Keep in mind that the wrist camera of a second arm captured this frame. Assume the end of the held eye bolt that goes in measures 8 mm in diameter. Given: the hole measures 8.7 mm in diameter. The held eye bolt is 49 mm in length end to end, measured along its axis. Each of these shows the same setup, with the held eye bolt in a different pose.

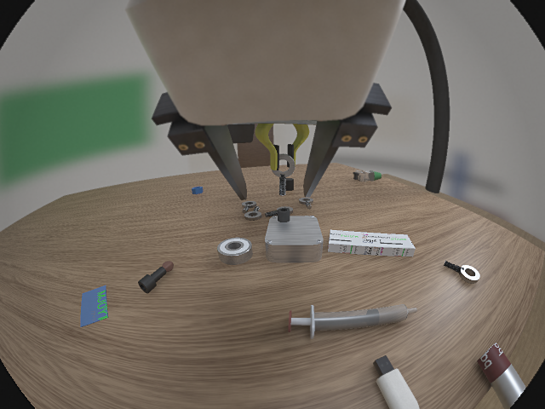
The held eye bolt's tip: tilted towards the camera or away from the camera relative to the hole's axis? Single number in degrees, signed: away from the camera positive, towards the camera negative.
4

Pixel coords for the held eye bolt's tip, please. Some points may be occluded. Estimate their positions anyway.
(282, 194)

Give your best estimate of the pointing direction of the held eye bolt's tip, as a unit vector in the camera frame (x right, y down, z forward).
[-0.01, 0.91, 0.40]

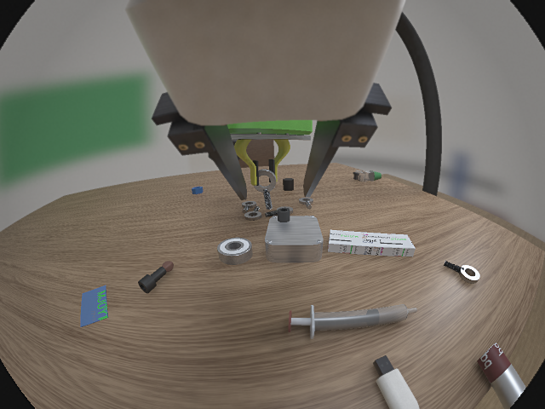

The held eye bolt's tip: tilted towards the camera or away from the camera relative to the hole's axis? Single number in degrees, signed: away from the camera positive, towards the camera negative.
5

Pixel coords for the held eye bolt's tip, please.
(269, 208)

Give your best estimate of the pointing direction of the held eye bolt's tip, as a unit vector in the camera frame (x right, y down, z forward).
[0.15, 0.90, 0.41]

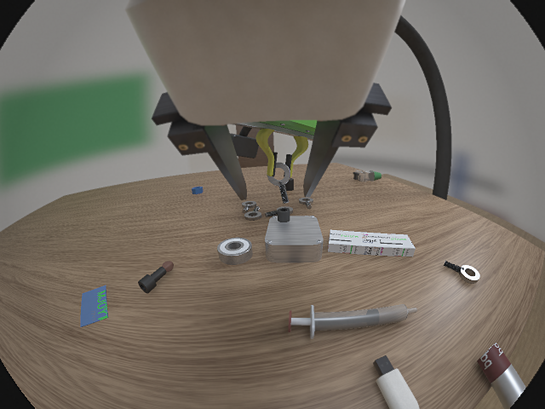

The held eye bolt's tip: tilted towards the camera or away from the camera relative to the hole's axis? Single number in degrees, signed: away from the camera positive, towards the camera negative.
-6

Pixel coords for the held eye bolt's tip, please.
(286, 202)

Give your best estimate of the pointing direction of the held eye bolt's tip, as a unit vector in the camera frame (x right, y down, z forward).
[0.25, 0.94, 0.21]

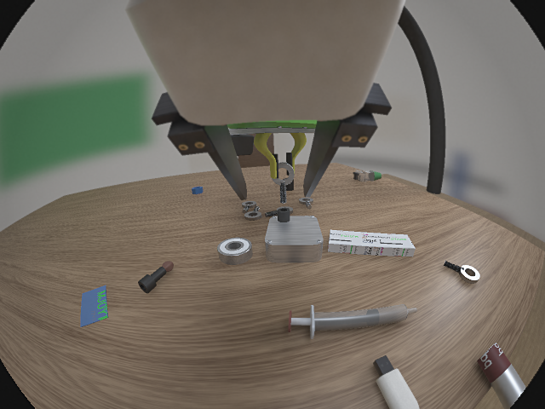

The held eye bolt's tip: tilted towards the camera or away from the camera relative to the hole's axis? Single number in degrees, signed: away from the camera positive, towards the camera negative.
0

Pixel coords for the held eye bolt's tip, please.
(283, 202)

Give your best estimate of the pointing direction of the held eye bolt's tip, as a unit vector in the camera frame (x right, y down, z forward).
[0.04, 0.94, 0.33]

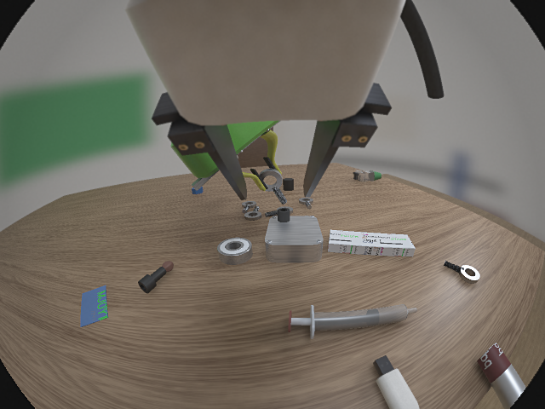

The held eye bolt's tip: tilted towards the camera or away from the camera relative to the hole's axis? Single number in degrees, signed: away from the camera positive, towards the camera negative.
20

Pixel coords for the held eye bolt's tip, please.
(284, 202)

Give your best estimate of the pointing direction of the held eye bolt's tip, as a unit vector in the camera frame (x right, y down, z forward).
[0.49, 0.69, 0.54]

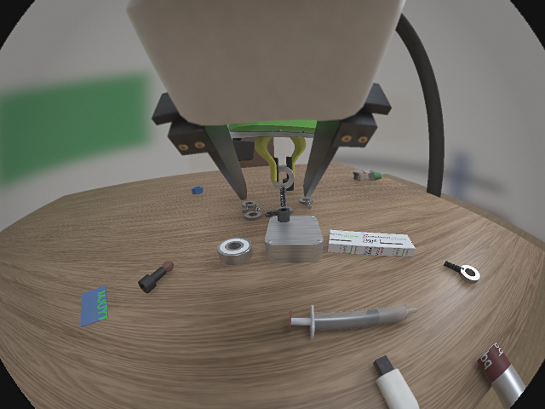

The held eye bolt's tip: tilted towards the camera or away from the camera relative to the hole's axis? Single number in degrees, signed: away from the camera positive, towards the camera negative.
-3

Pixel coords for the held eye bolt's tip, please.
(283, 206)

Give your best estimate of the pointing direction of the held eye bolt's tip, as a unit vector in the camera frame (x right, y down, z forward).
[0.04, 0.96, 0.29]

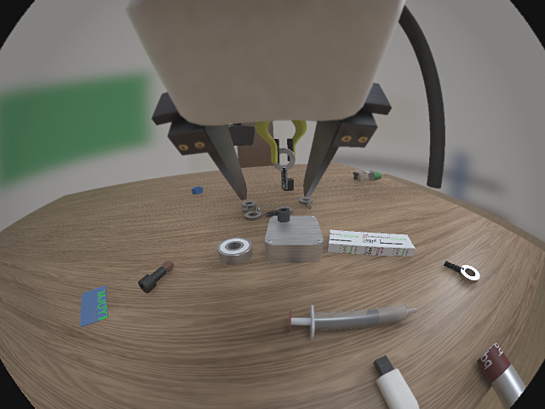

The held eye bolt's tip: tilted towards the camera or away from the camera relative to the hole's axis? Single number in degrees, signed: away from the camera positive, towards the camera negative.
0

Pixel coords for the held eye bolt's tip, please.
(284, 188)

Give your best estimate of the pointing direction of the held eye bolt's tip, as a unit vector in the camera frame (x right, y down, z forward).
[0.05, 0.94, 0.34]

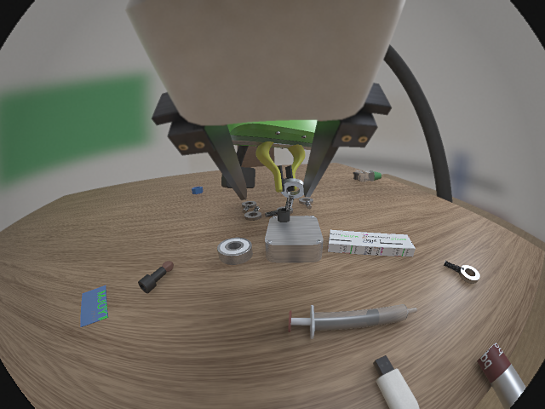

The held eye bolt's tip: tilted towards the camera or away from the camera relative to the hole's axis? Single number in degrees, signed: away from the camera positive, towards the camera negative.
33

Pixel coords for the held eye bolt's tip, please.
(288, 207)

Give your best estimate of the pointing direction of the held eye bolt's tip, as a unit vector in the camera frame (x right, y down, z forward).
[-0.09, 0.60, 0.80]
